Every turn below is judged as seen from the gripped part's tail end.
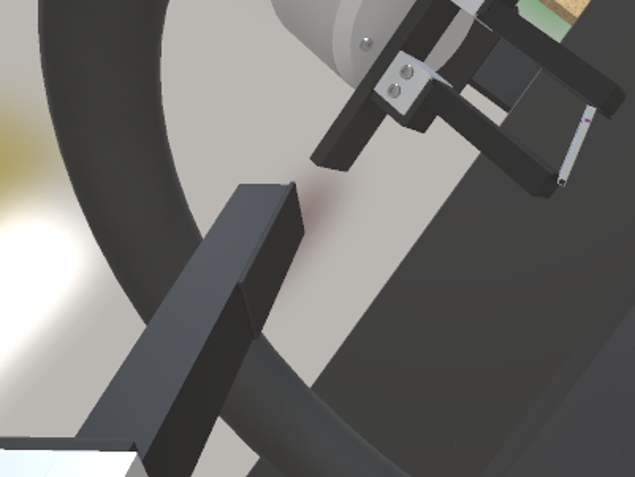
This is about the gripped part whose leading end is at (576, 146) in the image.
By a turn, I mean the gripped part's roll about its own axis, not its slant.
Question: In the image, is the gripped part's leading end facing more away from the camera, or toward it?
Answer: toward
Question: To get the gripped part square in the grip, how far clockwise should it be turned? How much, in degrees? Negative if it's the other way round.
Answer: -15
